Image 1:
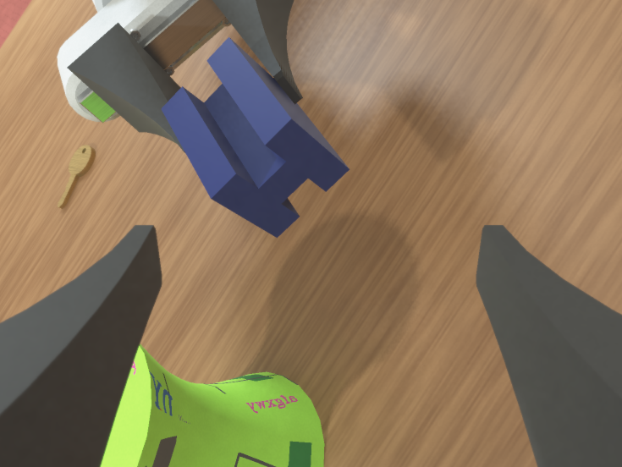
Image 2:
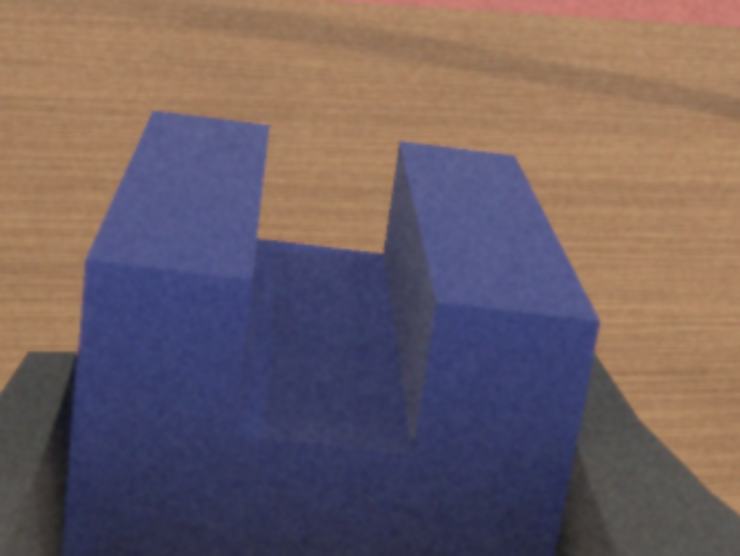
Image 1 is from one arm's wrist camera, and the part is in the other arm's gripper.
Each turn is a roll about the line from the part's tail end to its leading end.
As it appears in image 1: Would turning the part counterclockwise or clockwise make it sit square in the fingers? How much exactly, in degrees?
7° clockwise
